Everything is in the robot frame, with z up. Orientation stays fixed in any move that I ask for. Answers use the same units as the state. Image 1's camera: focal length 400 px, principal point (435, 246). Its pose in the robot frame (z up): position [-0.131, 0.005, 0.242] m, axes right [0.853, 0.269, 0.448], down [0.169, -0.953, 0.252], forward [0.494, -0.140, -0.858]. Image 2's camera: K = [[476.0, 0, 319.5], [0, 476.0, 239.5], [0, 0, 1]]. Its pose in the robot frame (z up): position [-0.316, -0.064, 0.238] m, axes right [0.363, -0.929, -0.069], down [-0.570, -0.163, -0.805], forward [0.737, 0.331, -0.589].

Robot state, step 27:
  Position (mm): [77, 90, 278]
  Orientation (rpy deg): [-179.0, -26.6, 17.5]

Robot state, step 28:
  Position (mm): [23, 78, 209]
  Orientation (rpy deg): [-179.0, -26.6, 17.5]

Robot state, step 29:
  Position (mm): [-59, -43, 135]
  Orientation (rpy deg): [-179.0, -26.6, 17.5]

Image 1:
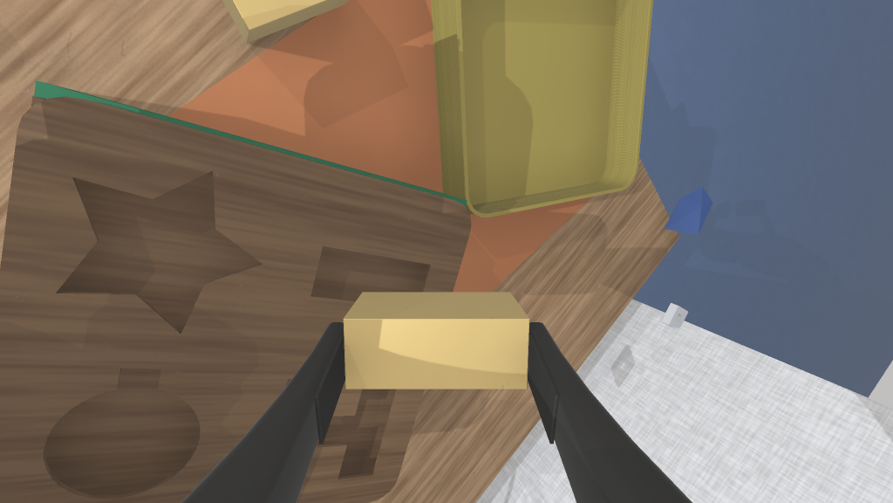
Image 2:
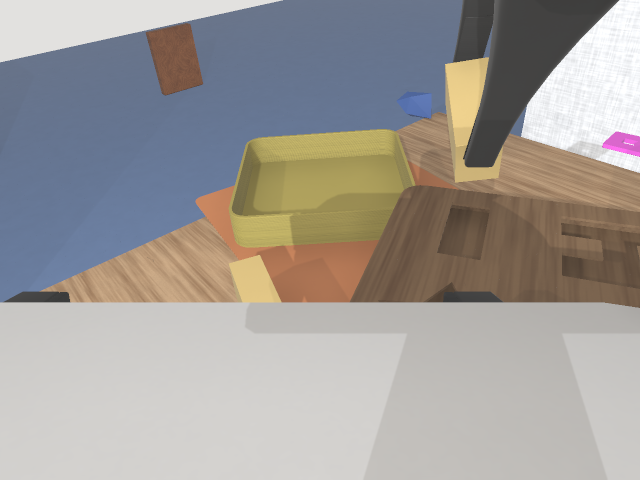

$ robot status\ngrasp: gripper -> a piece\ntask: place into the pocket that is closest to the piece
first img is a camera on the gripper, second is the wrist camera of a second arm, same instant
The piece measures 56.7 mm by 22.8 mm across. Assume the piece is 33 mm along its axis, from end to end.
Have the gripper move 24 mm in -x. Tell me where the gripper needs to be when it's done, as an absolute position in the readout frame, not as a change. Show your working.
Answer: Now at [-59, -43, 135]
Move by [-24, 0, 0]
x: -59 - 24 = -83
y: -43 + 0 = -43
z: 135 + 0 = 135
=> [-83, -43, 135]
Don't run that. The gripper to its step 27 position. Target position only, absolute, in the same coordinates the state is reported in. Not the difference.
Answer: [77, 90, 278]
